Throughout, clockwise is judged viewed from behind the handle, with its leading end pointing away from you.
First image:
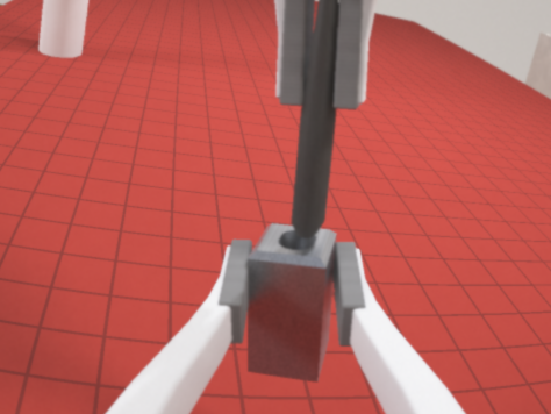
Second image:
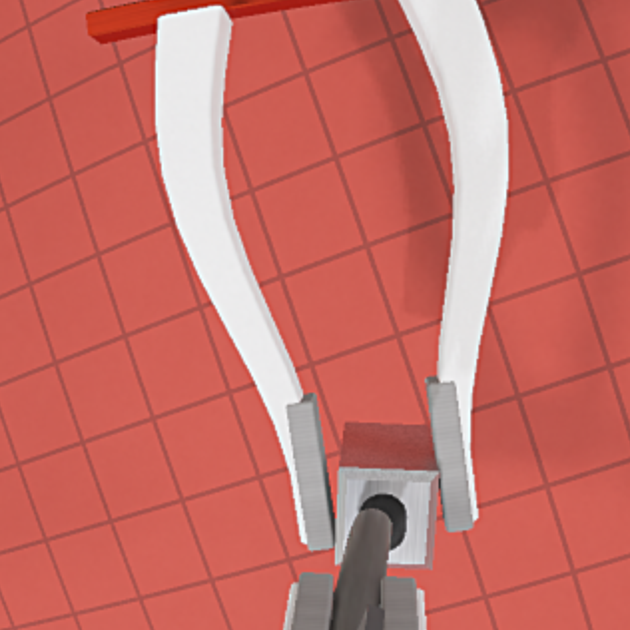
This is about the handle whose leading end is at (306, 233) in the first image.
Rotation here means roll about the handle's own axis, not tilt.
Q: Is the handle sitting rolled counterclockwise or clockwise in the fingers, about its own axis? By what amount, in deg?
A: clockwise, 17.7°
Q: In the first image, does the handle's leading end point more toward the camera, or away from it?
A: away
